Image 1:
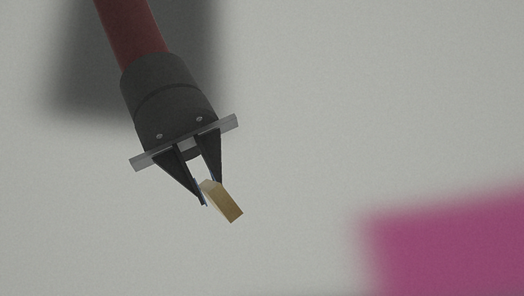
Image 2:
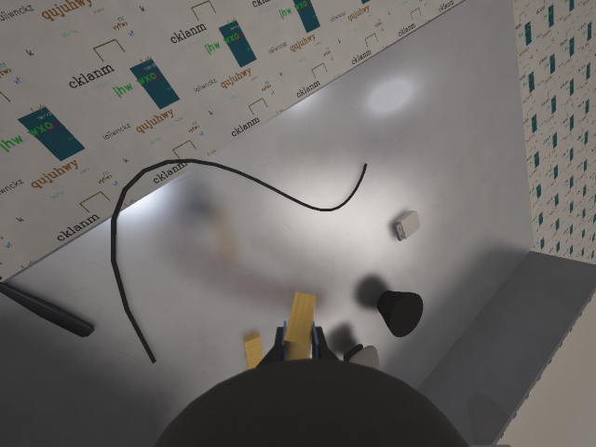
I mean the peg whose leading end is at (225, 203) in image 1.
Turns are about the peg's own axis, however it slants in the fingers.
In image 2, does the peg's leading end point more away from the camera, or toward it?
away
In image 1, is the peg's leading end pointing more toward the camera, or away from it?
toward
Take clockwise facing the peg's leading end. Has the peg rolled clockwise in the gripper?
no
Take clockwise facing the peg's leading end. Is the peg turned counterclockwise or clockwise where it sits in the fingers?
counterclockwise
